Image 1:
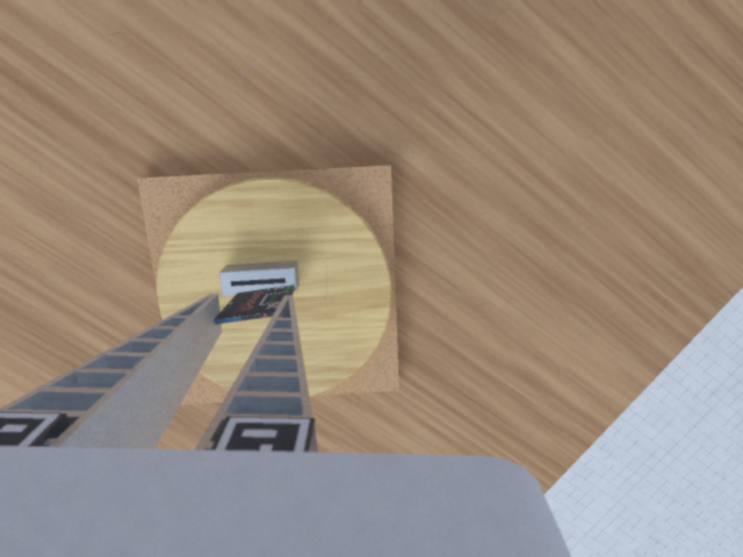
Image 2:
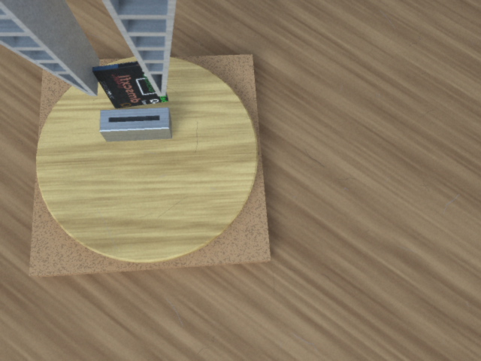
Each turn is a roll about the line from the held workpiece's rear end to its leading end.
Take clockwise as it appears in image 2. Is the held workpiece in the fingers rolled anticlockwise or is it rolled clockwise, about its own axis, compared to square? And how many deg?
9 deg anticlockwise
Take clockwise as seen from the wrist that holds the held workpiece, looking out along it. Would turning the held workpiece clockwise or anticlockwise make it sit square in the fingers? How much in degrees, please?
9 deg clockwise
